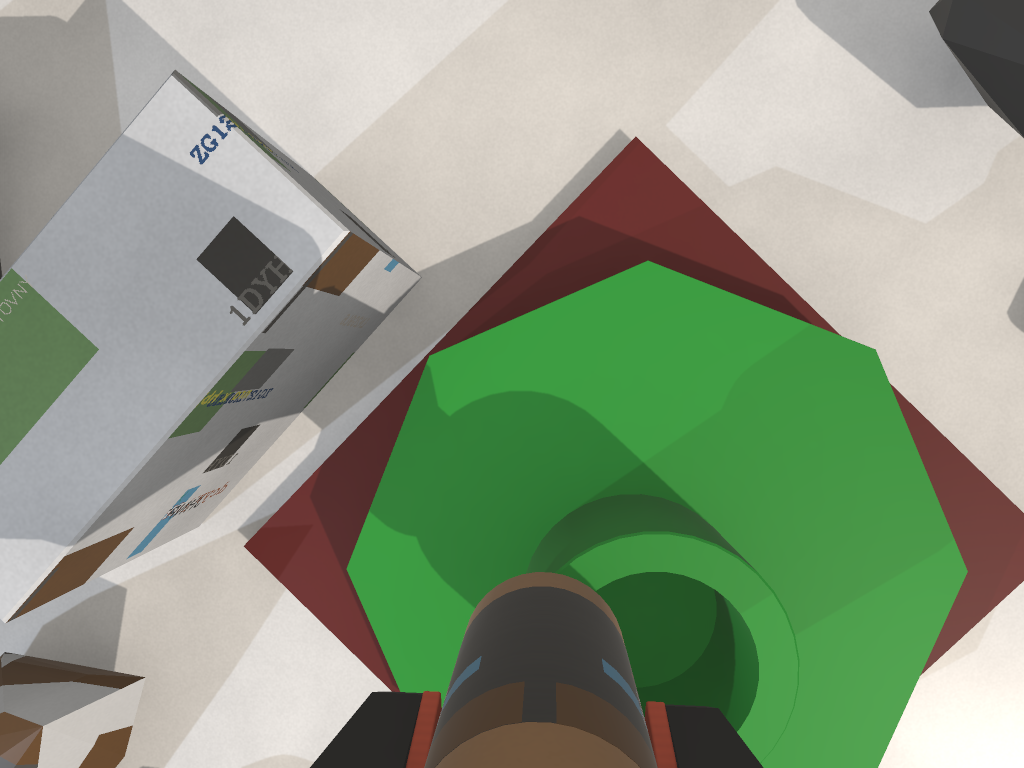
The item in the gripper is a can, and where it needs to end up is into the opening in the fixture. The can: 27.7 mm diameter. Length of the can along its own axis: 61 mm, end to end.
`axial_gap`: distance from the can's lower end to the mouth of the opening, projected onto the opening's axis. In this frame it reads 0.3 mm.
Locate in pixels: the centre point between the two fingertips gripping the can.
(542, 717)

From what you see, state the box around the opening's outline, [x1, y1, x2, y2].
[557, 572, 758, 767]

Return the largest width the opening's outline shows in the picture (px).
203 px

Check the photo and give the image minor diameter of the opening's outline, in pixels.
194 px

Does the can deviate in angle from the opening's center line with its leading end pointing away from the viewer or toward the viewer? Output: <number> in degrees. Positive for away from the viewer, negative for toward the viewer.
0

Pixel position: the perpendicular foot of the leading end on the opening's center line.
(657, 671)

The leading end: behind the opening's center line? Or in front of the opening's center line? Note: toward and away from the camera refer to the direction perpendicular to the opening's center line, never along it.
in front

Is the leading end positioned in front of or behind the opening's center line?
in front

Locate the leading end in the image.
(543, 645)

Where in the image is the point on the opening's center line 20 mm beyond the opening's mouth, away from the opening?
(680, 736)

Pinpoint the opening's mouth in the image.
(656, 670)

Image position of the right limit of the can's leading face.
(609, 635)

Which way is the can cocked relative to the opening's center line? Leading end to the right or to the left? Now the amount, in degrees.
0 deg

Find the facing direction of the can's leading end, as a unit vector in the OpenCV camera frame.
[0.06, -0.05, 1.00]

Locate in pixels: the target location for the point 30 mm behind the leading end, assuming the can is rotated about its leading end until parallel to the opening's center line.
(543, 746)
